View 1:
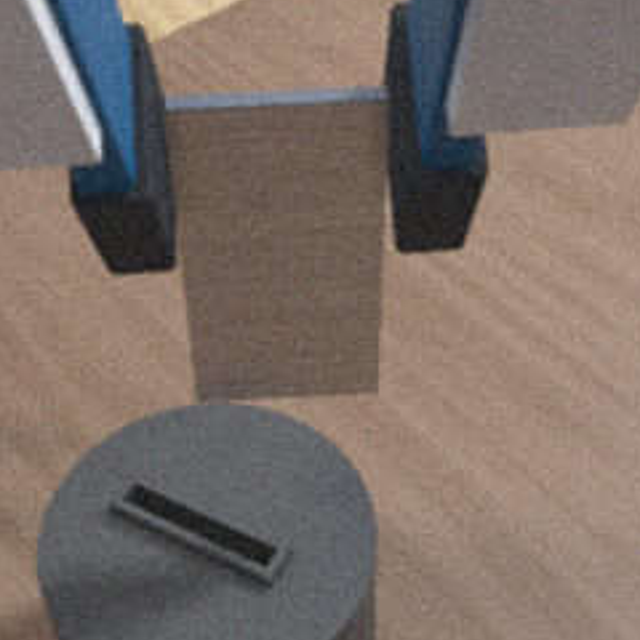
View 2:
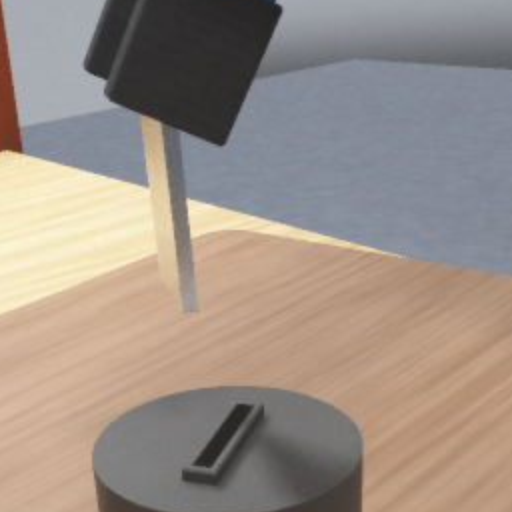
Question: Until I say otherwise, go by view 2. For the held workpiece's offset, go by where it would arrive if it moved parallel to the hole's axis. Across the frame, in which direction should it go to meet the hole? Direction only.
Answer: right

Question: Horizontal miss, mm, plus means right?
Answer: -7 mm

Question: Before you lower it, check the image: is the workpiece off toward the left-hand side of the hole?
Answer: Yes

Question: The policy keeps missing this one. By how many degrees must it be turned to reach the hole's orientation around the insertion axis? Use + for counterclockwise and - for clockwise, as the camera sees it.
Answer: -32°

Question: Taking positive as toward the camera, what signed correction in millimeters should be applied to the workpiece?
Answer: +14 mm

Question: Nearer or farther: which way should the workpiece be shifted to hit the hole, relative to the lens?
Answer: Nearer

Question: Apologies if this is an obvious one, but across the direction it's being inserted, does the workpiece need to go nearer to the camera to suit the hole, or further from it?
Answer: nearer

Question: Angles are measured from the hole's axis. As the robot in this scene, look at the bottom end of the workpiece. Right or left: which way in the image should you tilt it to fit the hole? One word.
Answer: left

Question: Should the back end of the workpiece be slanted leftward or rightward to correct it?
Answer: It should be slanted rightward.

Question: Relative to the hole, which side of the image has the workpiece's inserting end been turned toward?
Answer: Right
